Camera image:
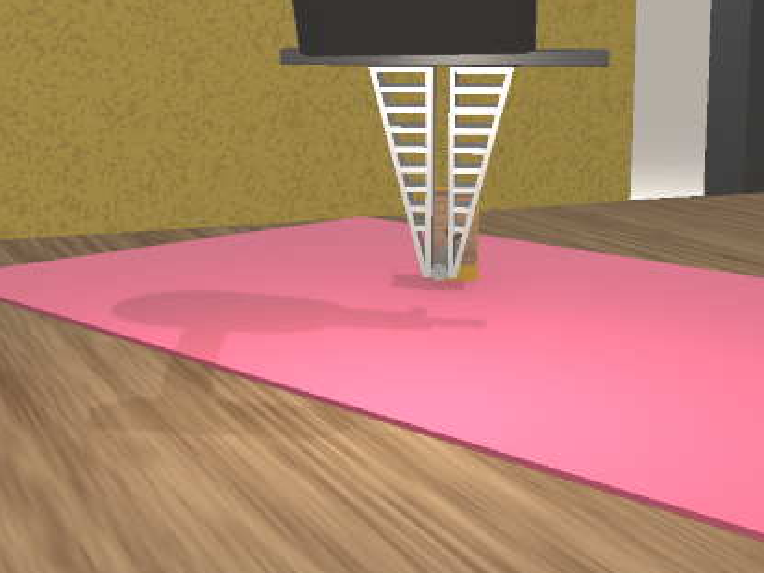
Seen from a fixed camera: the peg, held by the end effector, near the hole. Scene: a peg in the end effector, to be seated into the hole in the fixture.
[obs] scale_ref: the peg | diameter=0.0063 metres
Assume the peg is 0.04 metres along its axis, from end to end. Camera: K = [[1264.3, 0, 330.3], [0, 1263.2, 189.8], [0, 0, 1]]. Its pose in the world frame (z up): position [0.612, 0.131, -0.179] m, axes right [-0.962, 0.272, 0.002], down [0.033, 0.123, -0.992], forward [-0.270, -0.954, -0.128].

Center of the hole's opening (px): (453, 233)
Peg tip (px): (445, 252)
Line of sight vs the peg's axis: 12°

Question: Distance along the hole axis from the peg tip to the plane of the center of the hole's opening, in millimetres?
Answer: Hard to tell when looking along the axis: about 0 to 49 mm. A look from the side would help.

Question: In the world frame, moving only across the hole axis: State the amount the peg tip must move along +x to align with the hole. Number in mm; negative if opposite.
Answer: -2.2

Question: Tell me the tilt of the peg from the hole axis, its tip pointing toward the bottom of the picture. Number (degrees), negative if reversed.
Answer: -1

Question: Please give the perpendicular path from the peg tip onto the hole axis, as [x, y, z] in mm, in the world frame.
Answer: [-2.2, 0.9, 1.8]

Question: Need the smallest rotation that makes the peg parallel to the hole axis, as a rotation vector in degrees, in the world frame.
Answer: [1, -1, 2]

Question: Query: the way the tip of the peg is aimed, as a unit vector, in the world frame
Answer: [-0.41, -0.91, 0.02]
